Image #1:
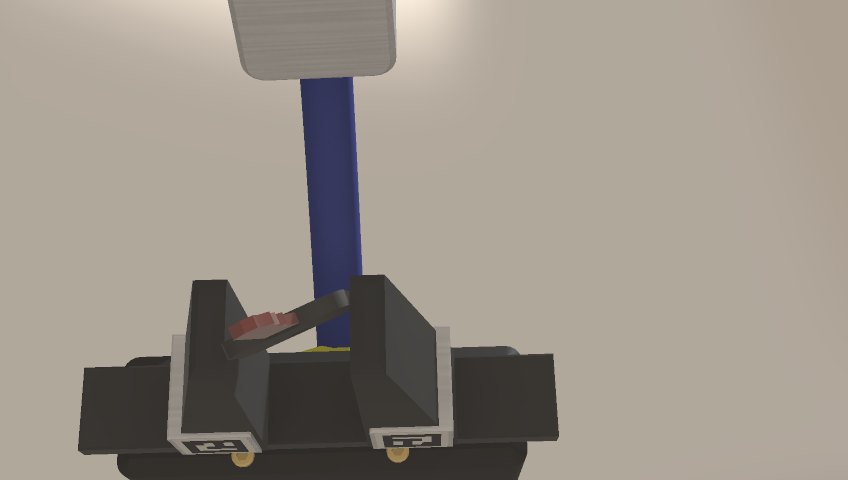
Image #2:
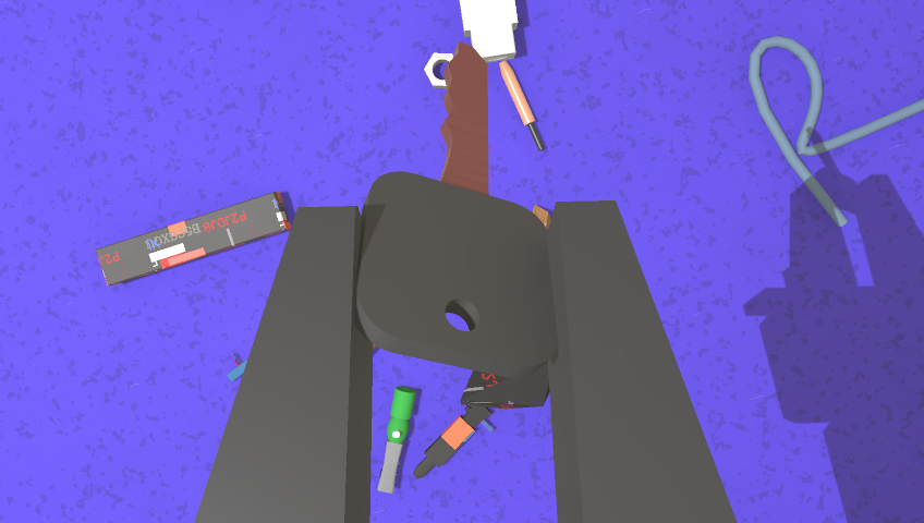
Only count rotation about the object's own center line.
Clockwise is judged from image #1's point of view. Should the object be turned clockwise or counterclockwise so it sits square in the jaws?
clockwise
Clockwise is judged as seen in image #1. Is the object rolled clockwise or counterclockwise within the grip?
counterclockwise
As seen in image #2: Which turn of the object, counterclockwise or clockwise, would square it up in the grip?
counterclockwise
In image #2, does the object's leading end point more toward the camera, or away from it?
away
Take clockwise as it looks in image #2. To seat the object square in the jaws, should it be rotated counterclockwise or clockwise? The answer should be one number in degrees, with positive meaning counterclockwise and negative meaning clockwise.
23
